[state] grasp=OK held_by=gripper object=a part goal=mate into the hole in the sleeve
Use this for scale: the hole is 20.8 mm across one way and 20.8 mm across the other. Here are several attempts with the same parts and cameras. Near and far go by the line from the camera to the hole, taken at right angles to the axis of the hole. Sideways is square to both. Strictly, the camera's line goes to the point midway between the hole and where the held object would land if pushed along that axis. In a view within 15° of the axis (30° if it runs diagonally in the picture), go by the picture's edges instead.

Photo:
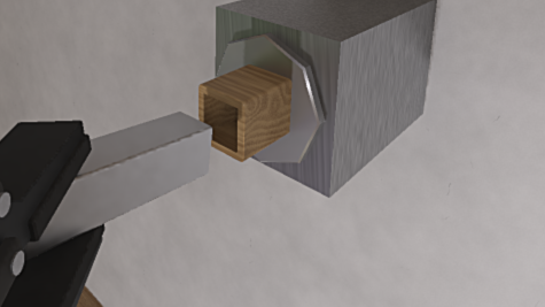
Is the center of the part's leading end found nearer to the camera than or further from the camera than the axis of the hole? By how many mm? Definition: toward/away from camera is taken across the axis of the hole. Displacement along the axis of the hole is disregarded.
2.4 mm nearer
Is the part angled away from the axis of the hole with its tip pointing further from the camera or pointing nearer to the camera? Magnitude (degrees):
4.3° further
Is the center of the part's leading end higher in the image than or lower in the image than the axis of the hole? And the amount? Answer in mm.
2.0 mm lower
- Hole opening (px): [220, 122]
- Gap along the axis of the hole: 17.8 mm

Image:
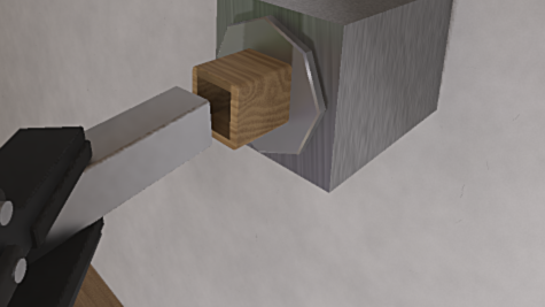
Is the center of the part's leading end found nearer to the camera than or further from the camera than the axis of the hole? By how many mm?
0.2 mm further
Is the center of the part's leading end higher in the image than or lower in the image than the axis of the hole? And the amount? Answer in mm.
0.2 mm higher
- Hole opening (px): [213, 107]
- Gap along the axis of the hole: 9.7 mm

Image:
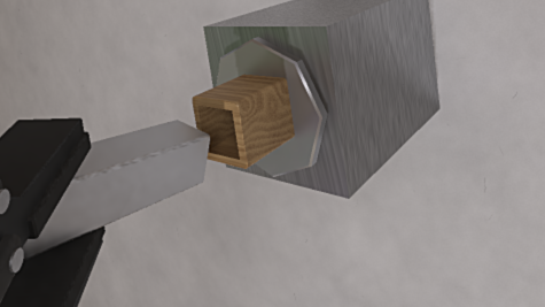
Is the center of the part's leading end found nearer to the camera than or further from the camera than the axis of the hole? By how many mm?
6.0 mm further
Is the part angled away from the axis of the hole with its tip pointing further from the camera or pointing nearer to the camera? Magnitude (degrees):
8.5° further
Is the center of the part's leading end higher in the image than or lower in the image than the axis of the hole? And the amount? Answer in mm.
1.0 mm lower
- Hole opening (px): [218, 131]
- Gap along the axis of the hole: 12.1 mm

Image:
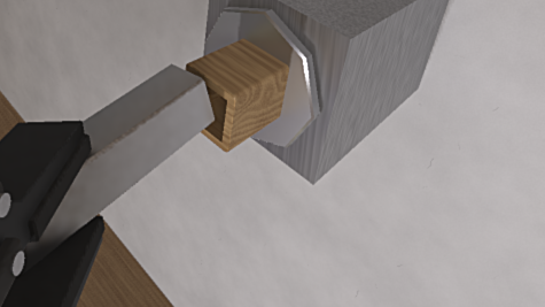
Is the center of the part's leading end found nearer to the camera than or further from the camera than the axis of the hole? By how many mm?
4.3 mm nearer
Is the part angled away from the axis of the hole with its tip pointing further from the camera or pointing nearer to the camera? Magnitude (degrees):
8.3° nearer
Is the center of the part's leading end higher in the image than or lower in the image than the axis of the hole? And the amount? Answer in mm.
7.8 mm higher
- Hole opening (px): [206, 108]
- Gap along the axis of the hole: 5.1 mm

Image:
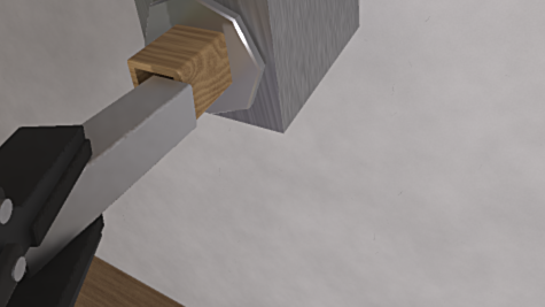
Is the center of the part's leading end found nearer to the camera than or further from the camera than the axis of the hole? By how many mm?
8.0 mm nearer
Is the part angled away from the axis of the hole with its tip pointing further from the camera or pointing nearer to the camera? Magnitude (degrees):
4.0° further
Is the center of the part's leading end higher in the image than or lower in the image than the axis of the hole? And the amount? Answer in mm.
6.7 mm lower
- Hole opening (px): [158, 93]
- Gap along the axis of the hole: 2.5 mm

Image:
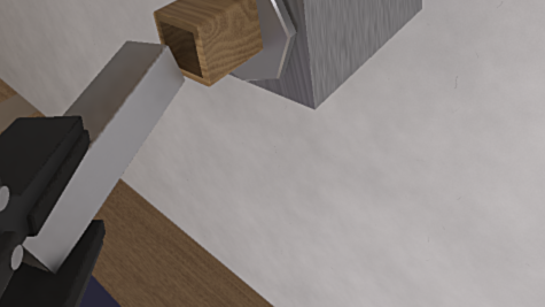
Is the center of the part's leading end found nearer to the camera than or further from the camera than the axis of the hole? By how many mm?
1.7 mm further
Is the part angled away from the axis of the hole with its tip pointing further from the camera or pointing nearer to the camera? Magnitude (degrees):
7.1° further
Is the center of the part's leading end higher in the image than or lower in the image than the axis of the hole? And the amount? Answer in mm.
0.9 mm higher
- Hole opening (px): [180, 49]
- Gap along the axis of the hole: 10.8 mm

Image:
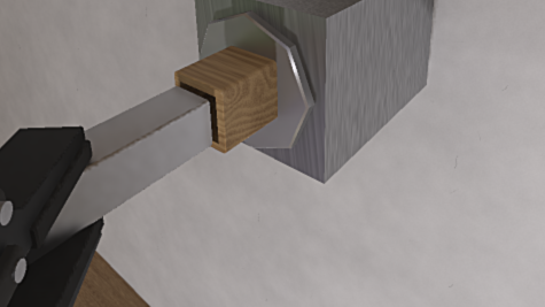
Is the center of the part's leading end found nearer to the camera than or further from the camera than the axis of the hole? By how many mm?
0.0 mm
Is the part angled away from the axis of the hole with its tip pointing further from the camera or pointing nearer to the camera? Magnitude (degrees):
0.0°
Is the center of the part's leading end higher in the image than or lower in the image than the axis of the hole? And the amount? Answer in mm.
0.0 mm
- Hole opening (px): [199, 112]
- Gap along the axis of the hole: 2.9 mm

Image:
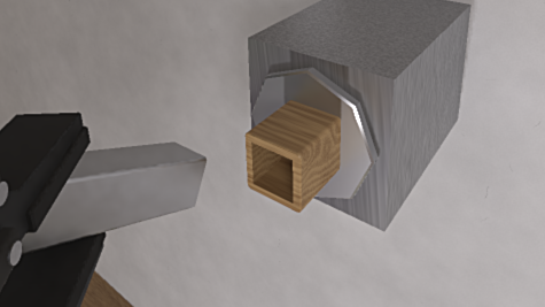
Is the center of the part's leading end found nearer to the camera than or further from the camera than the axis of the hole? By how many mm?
18.0 mm further
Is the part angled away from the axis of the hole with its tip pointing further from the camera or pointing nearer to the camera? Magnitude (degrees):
20.6° further
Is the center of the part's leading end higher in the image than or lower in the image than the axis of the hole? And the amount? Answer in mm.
21.9 mm higher
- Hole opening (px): [272, 172]
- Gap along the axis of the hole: 21.8 mm
